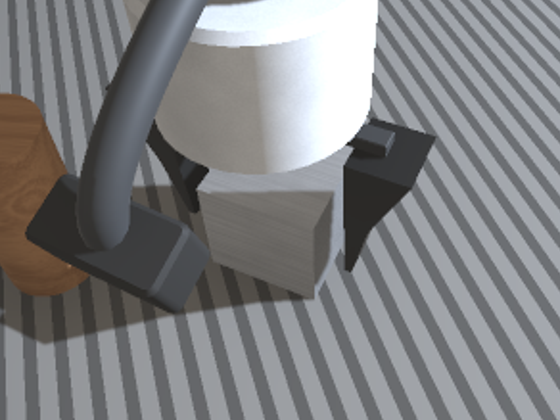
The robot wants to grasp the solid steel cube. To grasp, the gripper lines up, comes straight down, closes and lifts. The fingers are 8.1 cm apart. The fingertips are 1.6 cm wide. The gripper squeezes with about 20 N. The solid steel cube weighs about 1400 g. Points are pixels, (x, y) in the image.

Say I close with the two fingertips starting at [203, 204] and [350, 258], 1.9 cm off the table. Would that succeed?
Yes
